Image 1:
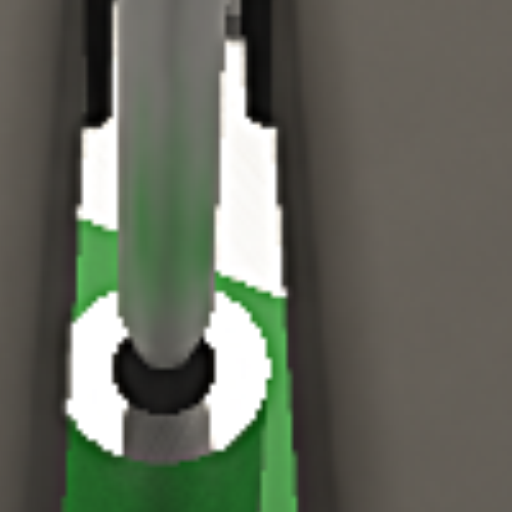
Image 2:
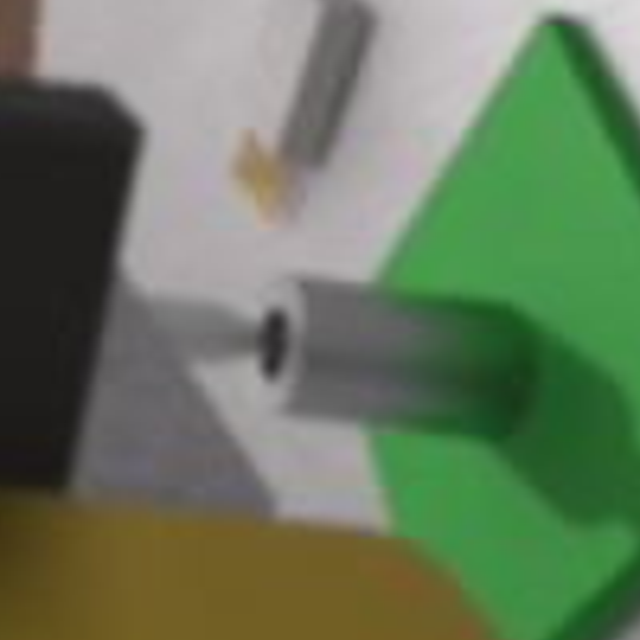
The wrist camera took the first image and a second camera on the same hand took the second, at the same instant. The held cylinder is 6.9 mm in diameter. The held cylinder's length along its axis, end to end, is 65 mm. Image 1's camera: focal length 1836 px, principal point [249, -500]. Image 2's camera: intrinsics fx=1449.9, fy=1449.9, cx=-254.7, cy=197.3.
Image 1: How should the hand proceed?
It's lined up and straight, so push it straight in.
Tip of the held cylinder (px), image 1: [165, 344]
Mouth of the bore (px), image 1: [164, 367]
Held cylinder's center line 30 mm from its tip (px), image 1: [171, 29]
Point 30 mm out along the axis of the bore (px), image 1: [170, 56]
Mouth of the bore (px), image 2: [273, 343]
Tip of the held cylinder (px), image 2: [252, 339]
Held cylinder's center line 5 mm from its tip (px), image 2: [205, 333]
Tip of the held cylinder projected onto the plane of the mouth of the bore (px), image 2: [272, 342]
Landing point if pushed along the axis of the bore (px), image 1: [164, 364]
